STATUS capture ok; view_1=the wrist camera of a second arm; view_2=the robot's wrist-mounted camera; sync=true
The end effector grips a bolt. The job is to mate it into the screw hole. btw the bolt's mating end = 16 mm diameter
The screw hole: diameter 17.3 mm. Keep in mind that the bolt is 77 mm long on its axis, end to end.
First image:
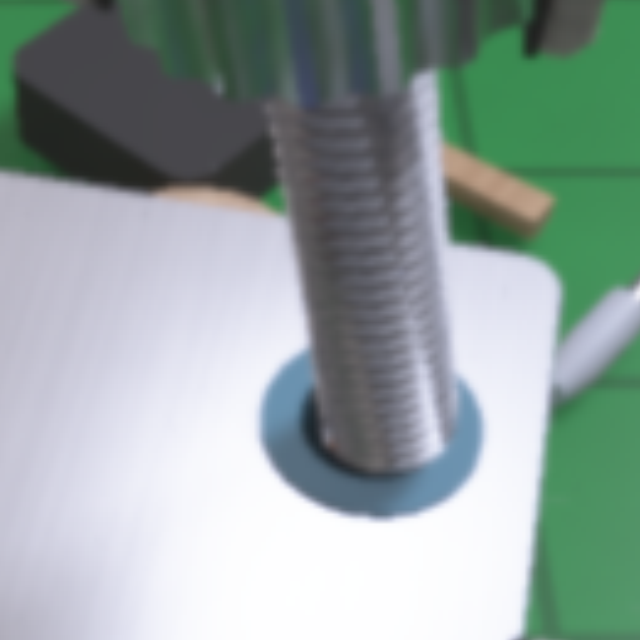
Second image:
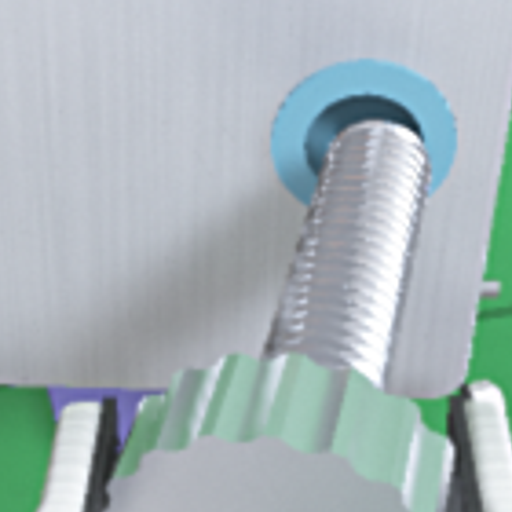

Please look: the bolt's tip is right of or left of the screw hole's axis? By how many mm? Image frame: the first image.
2.2 mm right
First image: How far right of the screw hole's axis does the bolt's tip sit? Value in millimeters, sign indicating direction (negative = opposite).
2.2
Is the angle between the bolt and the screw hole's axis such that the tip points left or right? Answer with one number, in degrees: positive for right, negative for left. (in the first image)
11
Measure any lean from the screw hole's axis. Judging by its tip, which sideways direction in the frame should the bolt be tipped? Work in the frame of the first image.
Left
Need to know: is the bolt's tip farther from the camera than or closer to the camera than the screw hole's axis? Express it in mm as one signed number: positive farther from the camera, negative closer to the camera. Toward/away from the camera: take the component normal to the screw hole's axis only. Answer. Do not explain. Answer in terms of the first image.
-1.6
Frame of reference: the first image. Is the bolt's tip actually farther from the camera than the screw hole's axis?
No
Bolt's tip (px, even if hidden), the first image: [390, 423]
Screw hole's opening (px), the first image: [371, 421]
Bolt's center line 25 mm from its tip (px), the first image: [373, 275]
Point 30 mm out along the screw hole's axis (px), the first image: [404, 246]
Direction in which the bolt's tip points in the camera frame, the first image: [0.20, 0.58, 0.79]
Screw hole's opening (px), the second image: [364, 145]
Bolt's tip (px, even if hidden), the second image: [379, 165]
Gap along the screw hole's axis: 2.4 mm
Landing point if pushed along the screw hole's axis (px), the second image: [378, 156]
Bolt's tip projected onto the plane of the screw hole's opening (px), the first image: [387, 435]
